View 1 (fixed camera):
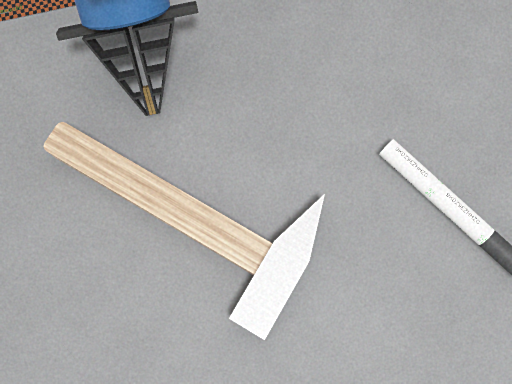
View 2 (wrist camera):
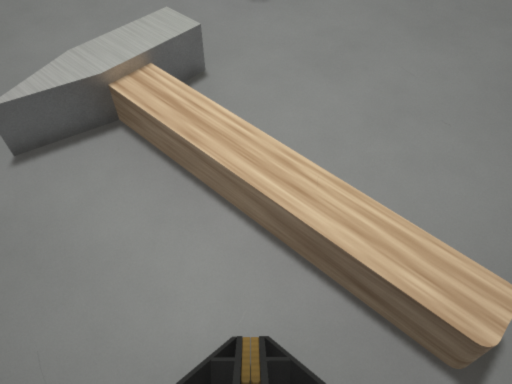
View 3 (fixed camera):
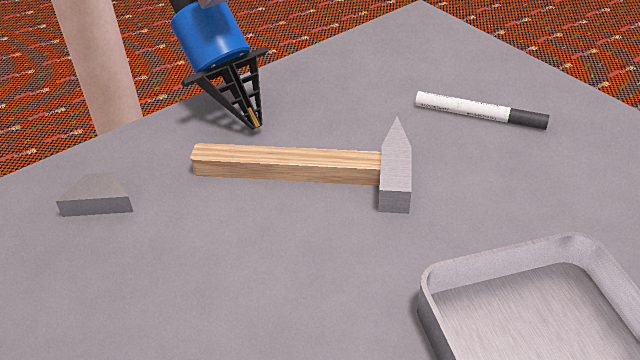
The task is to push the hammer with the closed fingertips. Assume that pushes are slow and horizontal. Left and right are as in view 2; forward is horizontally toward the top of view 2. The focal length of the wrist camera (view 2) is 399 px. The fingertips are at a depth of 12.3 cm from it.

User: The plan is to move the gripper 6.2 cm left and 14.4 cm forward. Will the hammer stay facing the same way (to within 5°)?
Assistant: No
